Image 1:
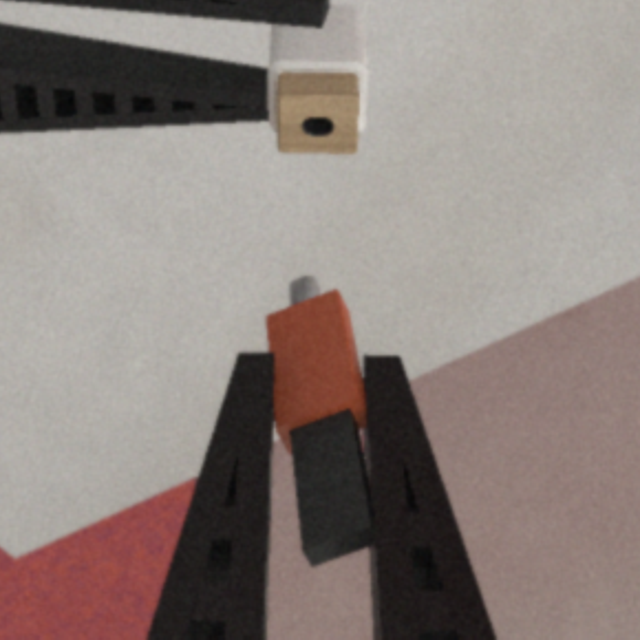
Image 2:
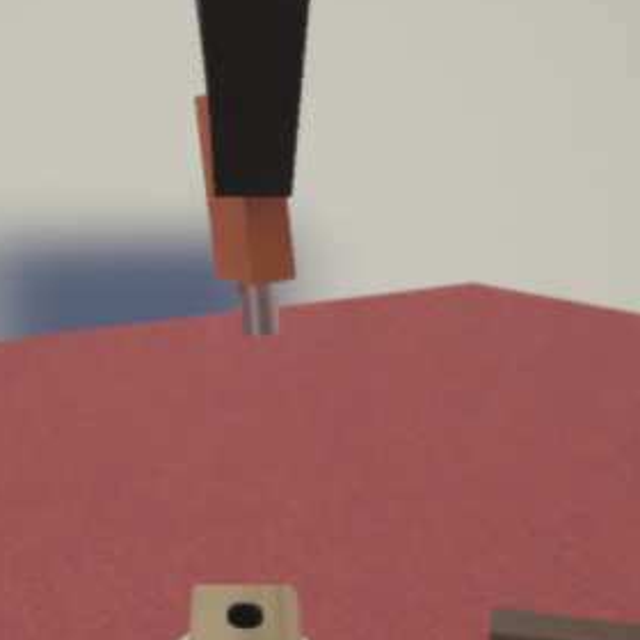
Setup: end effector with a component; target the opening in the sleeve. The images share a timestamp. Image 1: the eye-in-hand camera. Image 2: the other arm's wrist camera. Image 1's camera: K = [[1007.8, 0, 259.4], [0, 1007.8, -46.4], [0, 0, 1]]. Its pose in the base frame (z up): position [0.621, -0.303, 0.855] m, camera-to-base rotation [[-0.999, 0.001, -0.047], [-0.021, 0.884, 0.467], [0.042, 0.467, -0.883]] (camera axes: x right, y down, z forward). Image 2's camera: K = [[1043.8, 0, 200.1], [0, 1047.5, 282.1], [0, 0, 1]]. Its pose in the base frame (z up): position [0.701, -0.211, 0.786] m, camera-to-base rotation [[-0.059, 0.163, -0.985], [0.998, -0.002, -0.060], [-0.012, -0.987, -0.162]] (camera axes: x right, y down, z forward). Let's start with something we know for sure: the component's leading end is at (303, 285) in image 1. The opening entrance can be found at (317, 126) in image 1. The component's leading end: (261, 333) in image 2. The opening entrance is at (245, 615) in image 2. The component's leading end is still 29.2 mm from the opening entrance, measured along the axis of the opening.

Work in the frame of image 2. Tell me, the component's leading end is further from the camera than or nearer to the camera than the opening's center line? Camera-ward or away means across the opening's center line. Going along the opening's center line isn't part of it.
nearer
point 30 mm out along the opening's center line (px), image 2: (246, 318)

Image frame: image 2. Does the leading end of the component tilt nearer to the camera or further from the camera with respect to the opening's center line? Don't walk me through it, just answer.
nearer

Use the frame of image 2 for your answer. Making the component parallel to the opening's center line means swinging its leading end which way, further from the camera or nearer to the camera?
further
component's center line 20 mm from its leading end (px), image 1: (322, 416)

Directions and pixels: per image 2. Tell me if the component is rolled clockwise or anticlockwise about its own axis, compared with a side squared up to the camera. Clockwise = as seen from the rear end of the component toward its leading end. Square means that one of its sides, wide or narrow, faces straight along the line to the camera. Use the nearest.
anticlockwise

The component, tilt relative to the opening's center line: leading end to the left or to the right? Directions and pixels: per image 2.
right

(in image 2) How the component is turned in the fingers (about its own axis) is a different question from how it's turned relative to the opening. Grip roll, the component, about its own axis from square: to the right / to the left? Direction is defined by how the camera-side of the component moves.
right
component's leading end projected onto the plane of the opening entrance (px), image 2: (259, 626)
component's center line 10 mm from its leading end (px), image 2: (248, 221)
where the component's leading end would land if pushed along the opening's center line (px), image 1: (304, 133)
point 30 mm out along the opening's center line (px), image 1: (319, 283)

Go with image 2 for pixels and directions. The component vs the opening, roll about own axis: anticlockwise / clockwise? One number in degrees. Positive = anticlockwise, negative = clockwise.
22
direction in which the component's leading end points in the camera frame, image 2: [0.12, 0.98, 0.14]

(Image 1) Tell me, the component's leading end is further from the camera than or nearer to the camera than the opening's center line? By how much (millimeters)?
1.3 mm further

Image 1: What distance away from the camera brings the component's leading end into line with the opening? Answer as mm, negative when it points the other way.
-1.3

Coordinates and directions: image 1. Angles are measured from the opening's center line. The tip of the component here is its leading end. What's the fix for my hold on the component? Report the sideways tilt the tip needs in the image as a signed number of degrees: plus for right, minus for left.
6°

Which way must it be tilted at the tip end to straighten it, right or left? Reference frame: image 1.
right
